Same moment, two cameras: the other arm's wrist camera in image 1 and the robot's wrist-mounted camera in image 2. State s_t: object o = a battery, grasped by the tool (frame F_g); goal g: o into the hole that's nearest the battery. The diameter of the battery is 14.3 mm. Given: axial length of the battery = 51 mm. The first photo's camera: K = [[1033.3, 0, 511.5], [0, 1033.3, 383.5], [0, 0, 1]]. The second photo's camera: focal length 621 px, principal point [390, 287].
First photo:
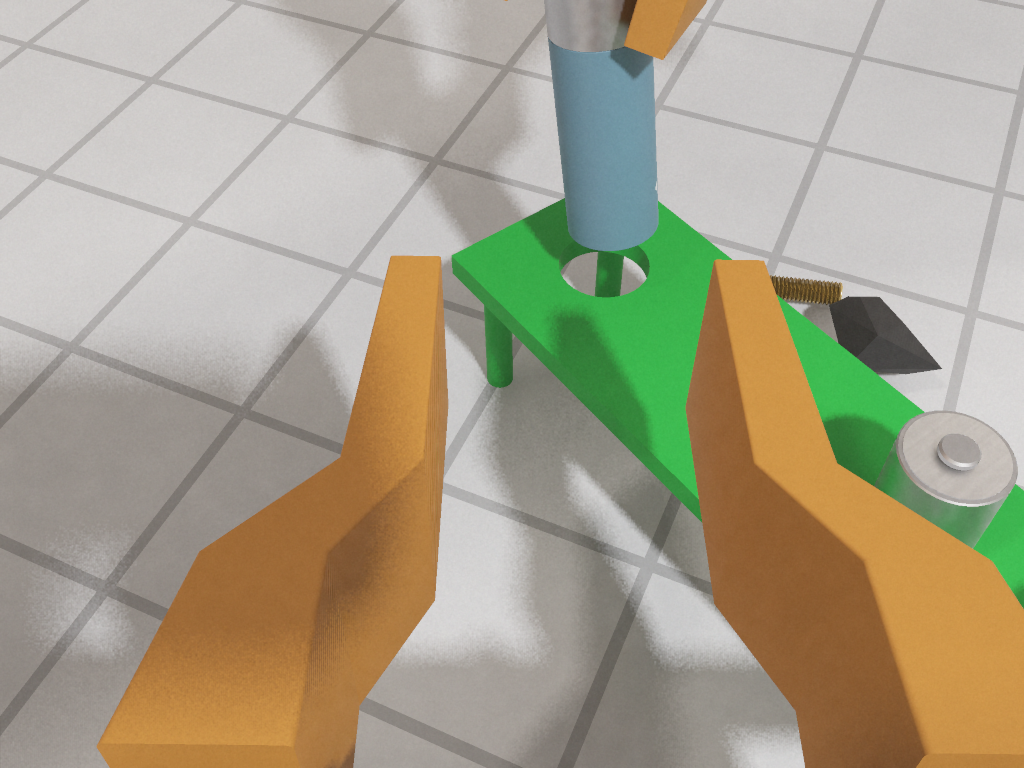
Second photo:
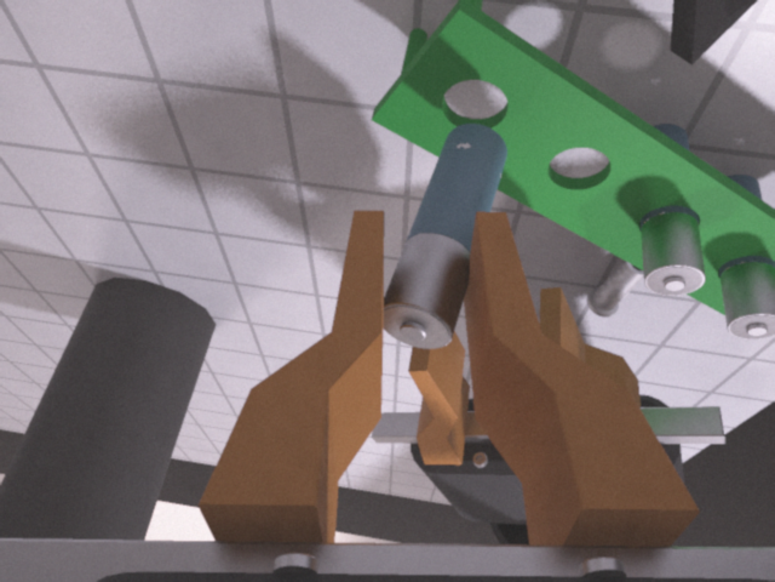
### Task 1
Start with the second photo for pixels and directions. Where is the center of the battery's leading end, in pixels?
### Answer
[476, 148]
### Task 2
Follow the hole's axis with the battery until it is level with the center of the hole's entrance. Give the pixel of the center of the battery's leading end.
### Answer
[480, 114]
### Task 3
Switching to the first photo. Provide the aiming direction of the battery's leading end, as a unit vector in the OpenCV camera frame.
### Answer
[0.12, 0.71, 0.69]
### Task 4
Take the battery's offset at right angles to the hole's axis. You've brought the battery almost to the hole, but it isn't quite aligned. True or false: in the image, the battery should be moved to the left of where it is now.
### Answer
True
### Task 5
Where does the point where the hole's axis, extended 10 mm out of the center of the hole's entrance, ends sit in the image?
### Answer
[607, 219]
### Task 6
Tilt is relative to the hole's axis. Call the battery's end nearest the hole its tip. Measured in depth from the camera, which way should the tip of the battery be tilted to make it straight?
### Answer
Away from the camera
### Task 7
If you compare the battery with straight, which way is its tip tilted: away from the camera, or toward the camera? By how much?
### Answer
Toward the camera, 5.8 degrees
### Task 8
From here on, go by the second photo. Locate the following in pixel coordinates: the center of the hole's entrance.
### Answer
[474, 106]
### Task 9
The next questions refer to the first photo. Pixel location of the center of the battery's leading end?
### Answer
[613, 225]
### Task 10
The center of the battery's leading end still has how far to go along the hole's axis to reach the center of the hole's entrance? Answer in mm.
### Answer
11.0 mm
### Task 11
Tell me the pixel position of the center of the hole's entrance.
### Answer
[604, 264]
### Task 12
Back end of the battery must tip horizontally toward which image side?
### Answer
Right
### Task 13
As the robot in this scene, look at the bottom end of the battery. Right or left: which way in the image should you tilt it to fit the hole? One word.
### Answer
left
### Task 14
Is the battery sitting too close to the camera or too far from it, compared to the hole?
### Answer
Too close
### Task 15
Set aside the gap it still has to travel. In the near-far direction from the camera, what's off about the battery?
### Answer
It's too near the camera.
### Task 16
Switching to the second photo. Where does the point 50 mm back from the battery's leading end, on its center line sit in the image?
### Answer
[414, 328]
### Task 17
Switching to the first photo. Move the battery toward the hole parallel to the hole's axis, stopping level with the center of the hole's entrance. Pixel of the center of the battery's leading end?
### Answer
[608, 275]
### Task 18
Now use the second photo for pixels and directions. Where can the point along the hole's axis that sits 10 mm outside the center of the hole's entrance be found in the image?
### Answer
[470, 137]
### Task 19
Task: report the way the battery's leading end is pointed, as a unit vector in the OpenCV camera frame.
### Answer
[0.30, -0.78, 0.55]
